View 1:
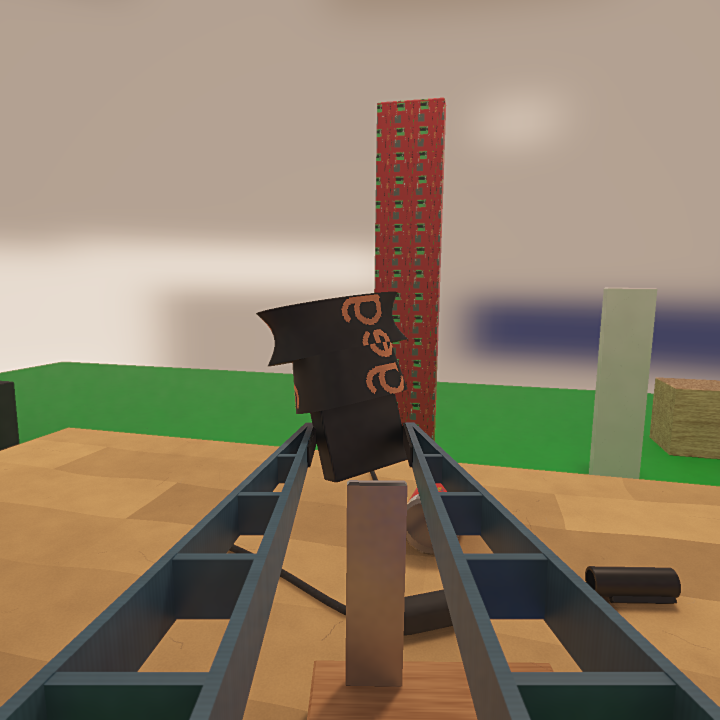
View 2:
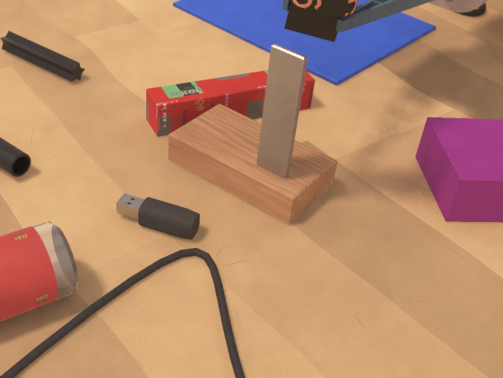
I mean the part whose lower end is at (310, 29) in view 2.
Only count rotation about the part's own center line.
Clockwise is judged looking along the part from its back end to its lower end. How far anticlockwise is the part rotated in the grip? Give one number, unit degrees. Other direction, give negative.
26.3
